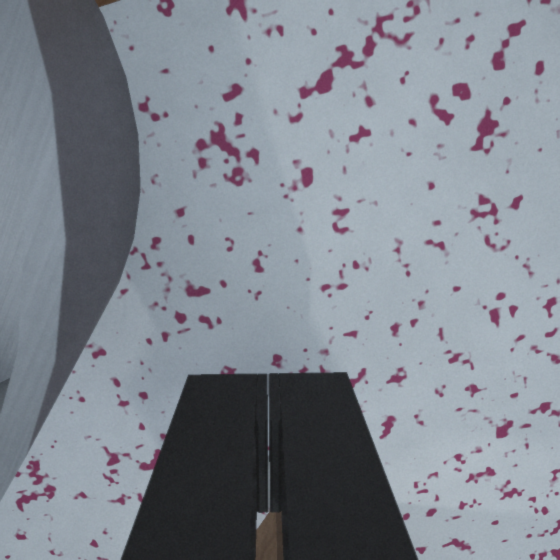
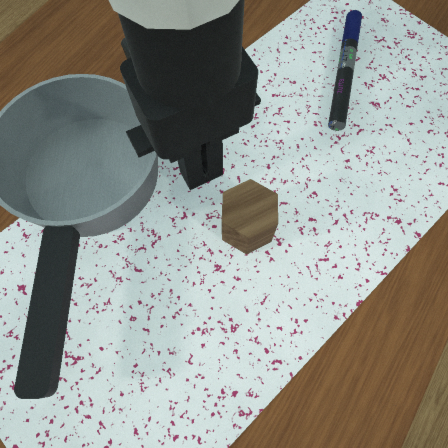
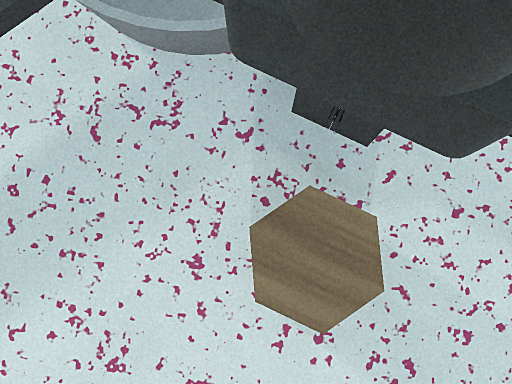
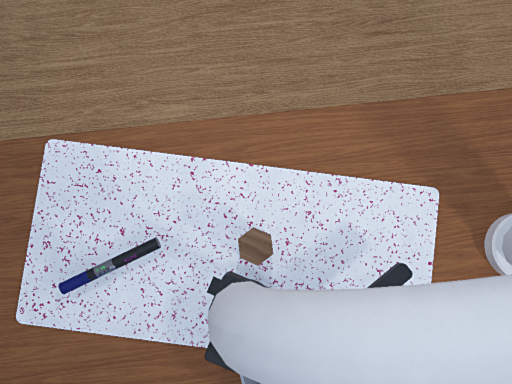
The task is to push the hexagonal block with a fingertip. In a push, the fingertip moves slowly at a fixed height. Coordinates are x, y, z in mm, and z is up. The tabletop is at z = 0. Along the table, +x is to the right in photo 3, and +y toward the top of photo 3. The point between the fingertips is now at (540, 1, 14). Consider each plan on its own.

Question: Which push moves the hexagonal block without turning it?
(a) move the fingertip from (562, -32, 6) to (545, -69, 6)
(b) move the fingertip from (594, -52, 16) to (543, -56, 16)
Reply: (b)
